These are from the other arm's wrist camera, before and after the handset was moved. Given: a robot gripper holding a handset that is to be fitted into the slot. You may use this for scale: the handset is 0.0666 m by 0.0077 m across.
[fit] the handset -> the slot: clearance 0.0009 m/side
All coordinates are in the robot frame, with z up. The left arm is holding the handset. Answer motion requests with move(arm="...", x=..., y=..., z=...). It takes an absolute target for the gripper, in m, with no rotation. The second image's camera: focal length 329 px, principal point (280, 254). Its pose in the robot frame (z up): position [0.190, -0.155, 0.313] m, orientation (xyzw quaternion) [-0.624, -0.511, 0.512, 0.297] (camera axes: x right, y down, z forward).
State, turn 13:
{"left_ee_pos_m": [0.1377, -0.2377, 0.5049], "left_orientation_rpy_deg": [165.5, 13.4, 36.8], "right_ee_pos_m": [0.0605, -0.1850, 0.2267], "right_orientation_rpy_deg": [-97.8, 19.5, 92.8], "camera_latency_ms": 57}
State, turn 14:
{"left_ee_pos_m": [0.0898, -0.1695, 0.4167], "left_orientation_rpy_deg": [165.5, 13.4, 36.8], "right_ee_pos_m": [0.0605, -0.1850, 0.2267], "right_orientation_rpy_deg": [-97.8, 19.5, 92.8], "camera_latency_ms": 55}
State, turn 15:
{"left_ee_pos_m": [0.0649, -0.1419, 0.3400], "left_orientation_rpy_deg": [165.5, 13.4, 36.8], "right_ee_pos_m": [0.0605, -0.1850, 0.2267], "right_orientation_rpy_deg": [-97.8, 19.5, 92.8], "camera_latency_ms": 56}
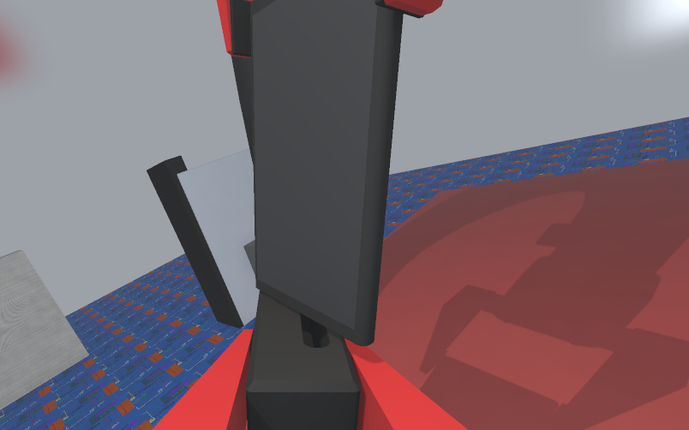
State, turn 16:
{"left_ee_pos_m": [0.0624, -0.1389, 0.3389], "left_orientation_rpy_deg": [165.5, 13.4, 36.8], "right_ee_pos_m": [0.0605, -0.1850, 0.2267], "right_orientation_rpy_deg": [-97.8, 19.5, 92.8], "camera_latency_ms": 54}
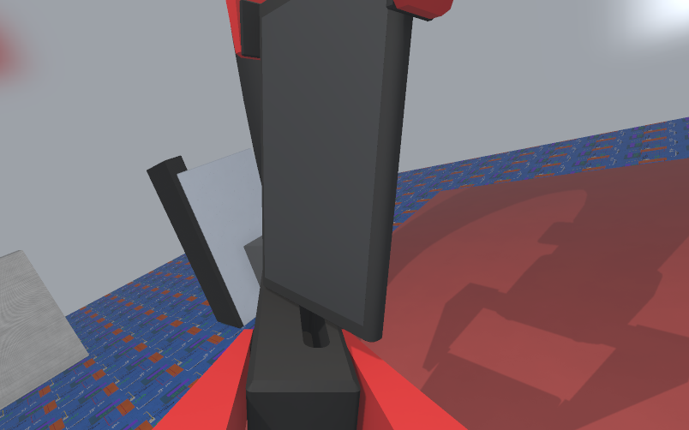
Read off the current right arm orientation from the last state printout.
[-97.8, 19.5, 92.8]
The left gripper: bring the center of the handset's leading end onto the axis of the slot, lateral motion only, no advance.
move(arm="left", x=0.0524, y=-0.1396, z=0.3390)
